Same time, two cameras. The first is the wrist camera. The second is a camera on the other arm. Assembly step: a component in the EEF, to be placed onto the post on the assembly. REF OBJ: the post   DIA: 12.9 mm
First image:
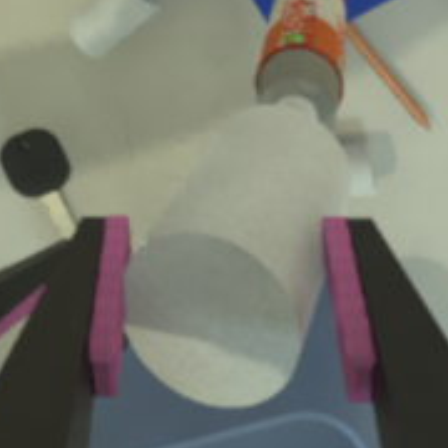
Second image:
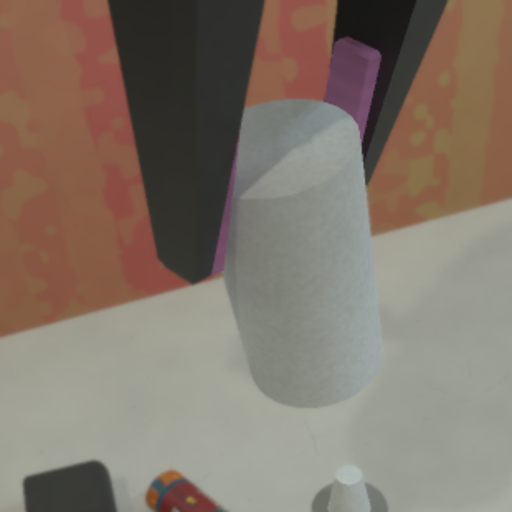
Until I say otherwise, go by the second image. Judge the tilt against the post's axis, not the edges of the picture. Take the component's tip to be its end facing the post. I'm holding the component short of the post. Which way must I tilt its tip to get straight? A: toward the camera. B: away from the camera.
A
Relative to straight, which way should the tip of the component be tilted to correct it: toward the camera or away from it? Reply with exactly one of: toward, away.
toward
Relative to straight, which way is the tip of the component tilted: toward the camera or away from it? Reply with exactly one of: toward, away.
away
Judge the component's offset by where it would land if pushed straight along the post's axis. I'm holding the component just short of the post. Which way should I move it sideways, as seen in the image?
Right.
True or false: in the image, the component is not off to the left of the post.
False
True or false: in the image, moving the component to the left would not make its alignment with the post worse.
False
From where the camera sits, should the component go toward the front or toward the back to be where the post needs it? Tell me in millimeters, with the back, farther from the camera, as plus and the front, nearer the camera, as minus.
-3 mm
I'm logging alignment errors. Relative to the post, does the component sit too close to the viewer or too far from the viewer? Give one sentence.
It sits too far from the viewer.
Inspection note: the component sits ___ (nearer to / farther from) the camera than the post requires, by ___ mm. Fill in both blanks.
Farther from, 3 mm
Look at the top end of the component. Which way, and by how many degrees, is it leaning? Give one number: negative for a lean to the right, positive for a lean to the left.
+6°
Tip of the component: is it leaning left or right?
Right.
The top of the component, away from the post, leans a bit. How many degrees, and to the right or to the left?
6° to the left
